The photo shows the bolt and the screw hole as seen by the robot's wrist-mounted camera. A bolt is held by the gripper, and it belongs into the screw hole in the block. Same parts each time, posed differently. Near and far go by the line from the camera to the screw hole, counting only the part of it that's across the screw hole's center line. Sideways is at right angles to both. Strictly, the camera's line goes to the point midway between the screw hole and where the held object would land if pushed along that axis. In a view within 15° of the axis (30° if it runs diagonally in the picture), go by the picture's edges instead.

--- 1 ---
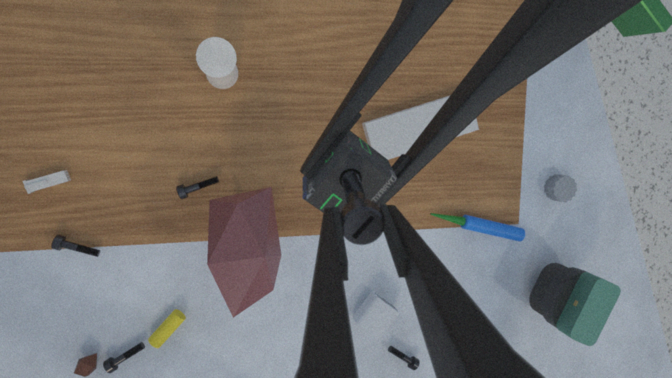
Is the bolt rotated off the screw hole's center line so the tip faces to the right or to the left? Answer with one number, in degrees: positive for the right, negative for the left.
0
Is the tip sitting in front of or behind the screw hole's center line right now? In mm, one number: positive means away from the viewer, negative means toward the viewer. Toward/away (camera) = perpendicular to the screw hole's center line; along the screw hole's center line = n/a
0
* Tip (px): (350, 179)

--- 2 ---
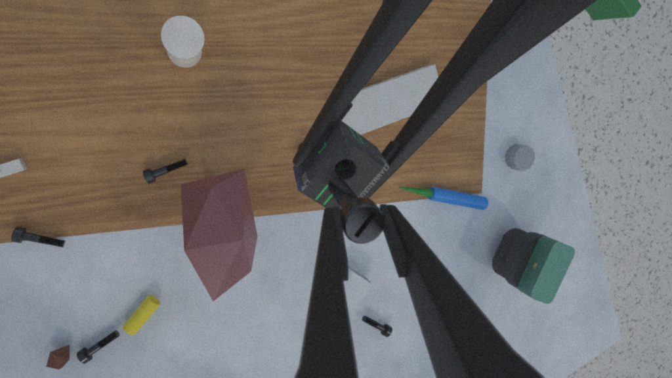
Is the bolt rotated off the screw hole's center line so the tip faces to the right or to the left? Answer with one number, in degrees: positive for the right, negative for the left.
-6
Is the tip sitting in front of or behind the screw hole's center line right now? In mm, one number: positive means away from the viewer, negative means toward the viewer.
2
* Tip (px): (336, 184)

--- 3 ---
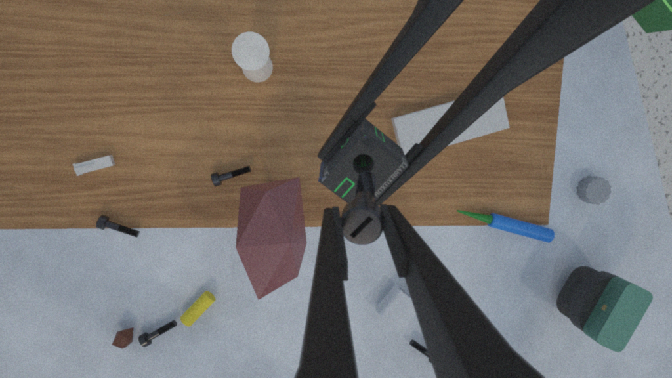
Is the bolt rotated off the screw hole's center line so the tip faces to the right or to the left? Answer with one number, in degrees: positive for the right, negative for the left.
5
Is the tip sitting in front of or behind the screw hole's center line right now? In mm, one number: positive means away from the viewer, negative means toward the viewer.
1
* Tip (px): (367, 178)

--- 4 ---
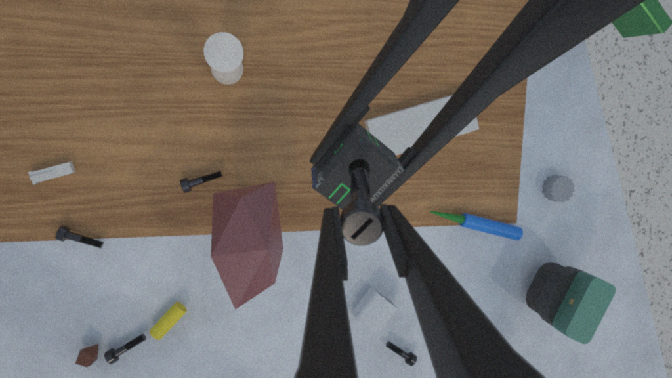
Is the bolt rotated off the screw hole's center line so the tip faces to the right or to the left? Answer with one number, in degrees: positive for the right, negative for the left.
6
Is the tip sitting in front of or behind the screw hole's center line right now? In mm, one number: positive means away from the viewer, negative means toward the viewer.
0
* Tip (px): (359, 175)

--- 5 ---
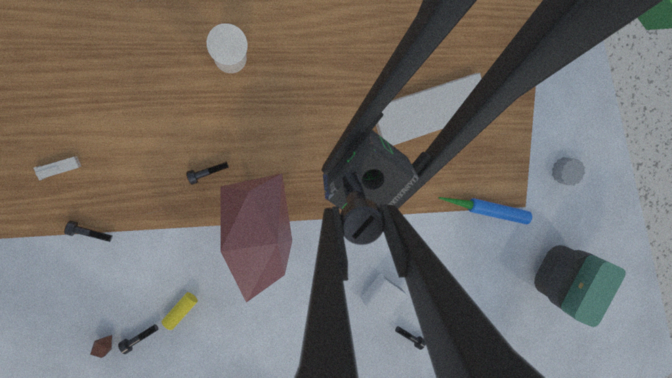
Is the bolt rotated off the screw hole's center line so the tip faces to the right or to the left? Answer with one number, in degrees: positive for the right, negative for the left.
-1
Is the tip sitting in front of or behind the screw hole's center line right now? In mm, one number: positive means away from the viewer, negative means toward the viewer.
-2
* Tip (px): (350, 179)

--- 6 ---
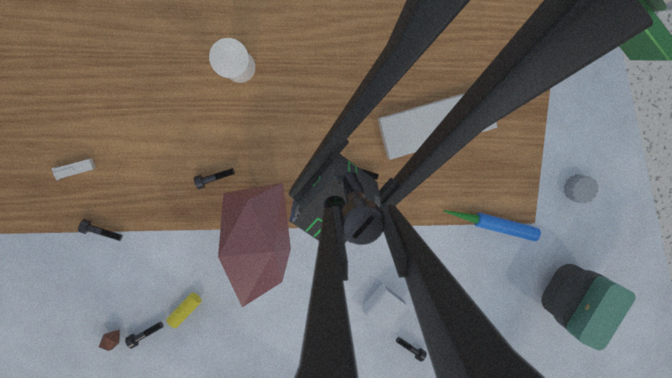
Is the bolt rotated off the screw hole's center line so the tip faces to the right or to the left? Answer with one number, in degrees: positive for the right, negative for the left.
-5
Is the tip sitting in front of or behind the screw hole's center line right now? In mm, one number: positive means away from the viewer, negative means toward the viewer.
-10
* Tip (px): (350, 179)

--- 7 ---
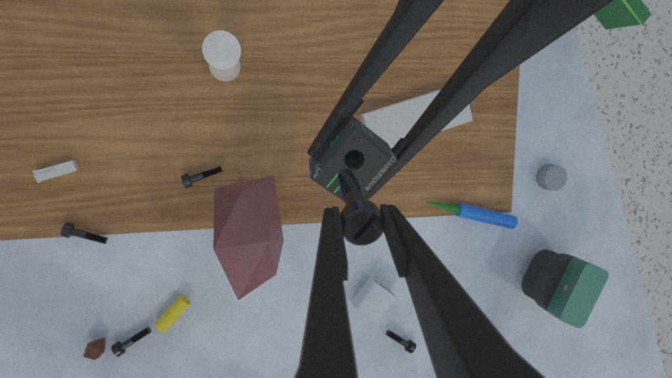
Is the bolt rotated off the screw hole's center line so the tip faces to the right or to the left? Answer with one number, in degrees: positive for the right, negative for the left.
-2
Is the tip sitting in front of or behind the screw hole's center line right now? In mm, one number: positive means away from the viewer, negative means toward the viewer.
-1
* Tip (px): (346, 176)

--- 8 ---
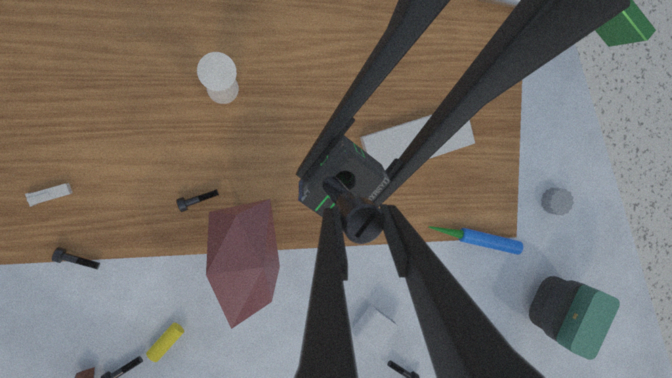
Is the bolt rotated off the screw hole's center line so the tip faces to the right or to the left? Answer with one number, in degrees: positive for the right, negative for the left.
-13
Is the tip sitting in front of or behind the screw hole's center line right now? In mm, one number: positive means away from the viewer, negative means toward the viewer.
-2
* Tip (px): (330, 183)
